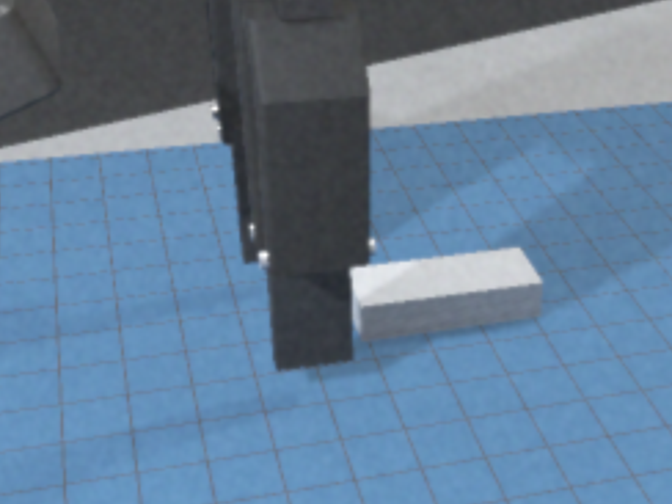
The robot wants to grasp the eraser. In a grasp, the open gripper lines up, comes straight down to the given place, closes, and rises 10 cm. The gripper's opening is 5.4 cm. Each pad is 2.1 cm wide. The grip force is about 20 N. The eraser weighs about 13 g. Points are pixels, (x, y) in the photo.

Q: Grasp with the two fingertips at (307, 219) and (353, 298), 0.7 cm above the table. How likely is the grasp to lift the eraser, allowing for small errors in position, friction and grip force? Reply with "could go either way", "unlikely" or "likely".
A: unlikely
